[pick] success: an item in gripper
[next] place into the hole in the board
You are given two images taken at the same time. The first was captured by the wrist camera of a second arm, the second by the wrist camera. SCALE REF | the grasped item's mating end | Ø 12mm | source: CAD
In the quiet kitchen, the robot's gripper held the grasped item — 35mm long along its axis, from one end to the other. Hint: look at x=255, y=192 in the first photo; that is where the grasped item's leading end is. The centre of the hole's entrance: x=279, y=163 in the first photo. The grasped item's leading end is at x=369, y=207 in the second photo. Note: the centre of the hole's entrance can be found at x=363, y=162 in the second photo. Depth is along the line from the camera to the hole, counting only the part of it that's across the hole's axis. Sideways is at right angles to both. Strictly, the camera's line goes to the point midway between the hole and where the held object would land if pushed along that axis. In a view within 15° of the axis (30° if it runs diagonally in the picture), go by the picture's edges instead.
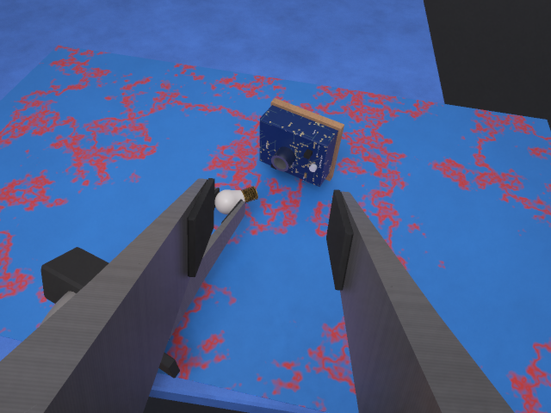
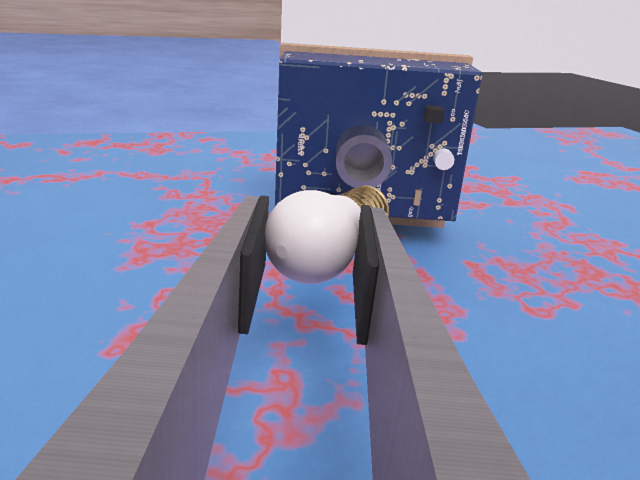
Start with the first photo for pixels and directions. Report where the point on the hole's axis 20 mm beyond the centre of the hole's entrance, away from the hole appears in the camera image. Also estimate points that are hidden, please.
x=268, y=177
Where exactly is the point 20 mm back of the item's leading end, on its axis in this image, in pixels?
x=233, y=200
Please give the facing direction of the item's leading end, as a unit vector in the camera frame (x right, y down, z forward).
[0.89, -0.32, 0.31]
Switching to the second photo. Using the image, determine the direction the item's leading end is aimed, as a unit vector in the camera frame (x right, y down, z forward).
[0.58, -0.29, 0.76]
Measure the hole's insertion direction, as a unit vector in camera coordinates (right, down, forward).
[0.03, -0.41, 0.91]
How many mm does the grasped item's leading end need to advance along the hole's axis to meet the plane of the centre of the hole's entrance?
40.1 mm
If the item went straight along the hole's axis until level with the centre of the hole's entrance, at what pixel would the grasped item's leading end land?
x=362, y=160
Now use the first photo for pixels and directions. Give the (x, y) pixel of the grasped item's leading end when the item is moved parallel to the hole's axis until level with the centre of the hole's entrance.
x=279, y=162
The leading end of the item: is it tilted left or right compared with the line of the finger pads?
right
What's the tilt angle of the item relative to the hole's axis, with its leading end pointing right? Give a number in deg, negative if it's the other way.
31.1
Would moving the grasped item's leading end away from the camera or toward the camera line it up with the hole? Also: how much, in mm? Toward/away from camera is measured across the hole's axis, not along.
away, 0.4 mm
